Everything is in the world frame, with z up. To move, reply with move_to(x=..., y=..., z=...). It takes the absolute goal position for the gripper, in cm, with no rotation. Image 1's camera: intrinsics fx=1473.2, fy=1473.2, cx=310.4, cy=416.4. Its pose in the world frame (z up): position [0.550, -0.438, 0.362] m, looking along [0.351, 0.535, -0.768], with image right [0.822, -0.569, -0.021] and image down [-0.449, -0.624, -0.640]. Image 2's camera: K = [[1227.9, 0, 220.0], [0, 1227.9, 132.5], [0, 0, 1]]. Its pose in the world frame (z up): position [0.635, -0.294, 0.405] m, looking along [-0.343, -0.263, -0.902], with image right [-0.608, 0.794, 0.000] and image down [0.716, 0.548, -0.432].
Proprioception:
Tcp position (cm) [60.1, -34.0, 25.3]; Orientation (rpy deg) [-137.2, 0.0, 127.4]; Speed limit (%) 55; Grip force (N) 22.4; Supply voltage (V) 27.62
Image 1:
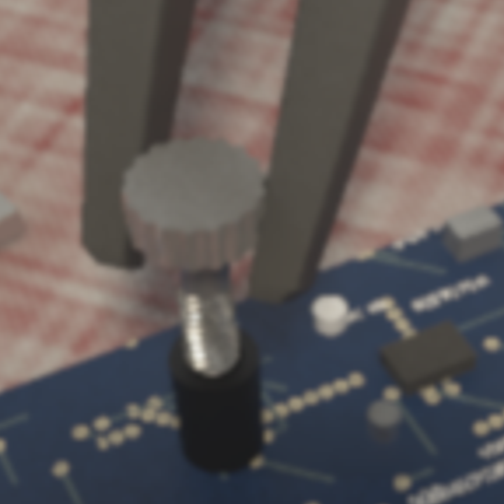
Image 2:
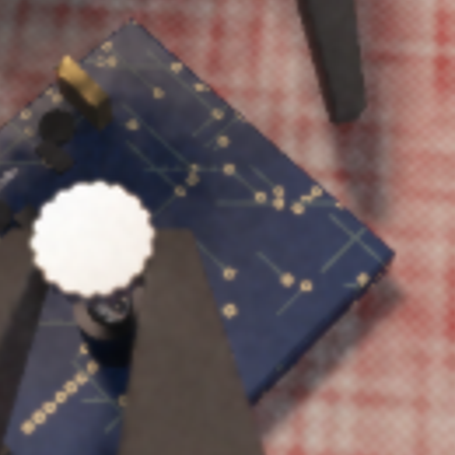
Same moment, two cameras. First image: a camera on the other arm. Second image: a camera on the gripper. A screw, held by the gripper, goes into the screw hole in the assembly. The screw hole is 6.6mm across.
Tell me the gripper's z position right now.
25.3 cm
